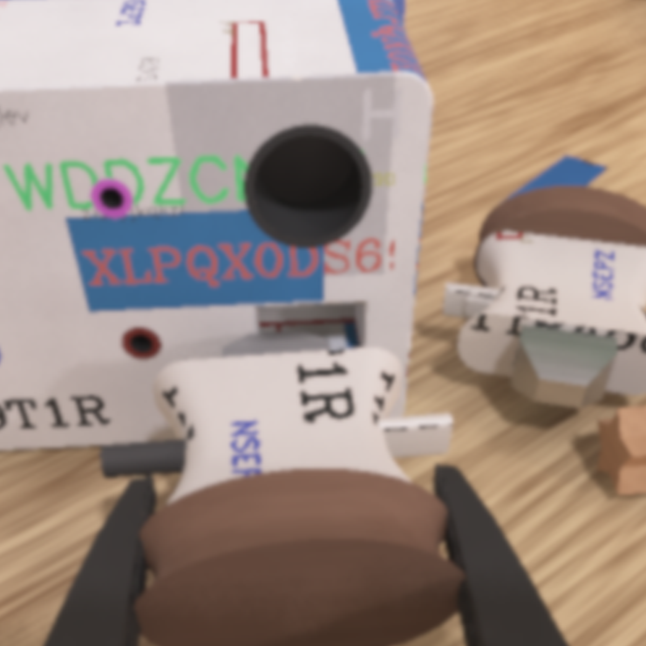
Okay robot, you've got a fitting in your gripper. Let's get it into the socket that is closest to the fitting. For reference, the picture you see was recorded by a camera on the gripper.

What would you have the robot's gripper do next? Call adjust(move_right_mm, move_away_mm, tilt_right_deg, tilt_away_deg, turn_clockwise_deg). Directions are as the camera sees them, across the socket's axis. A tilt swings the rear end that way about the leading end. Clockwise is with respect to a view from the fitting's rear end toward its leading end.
adjust(7.3, 0.6, -2, 0, 0)
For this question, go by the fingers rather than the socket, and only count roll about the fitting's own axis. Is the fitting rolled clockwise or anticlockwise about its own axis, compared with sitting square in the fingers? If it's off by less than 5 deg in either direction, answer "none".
none
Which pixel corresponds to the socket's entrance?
(310, 335)
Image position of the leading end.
(274, 344)
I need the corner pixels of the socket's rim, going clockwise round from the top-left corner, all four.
(255, 308), (364, 303), (362, 360), (259, 365)
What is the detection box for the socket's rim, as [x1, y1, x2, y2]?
[255, 303, 364, 365]
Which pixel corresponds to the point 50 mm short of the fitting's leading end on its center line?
(295, 540)
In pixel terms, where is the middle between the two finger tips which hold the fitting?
(294, 479)
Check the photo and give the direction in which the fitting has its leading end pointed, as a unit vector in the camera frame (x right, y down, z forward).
[-0.09, -0.72, 0.69]
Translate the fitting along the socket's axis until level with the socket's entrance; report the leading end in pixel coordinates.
(274, 335)
